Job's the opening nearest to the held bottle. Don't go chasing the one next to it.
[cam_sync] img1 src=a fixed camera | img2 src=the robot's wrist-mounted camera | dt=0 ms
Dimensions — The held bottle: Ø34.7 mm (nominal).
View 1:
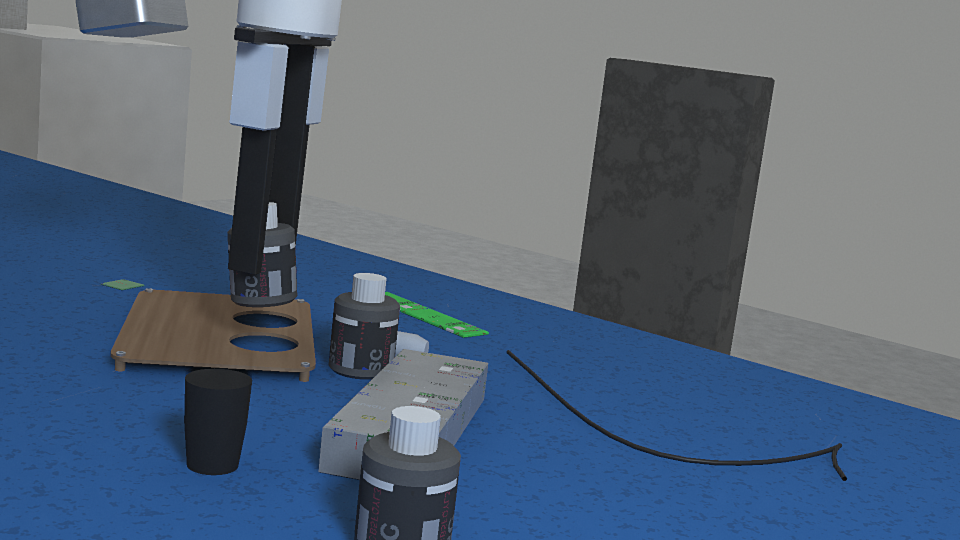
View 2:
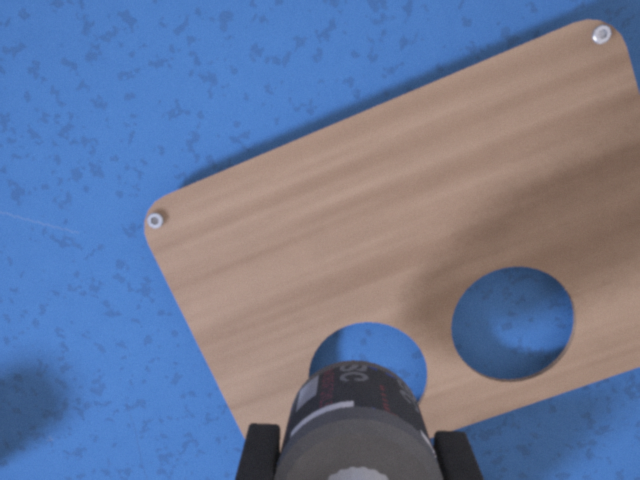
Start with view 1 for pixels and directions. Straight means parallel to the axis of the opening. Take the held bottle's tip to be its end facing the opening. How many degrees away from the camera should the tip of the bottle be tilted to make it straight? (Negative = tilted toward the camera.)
2°
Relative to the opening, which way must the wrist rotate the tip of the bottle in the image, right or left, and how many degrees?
Left, 7 degrees
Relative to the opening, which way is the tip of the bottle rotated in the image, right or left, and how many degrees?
Right, 7 degrees
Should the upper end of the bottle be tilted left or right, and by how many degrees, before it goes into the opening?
Right, 7 degrees
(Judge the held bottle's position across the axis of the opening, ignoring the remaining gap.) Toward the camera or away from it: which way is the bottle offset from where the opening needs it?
Toward
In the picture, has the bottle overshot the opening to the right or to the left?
It has overshot to the left.
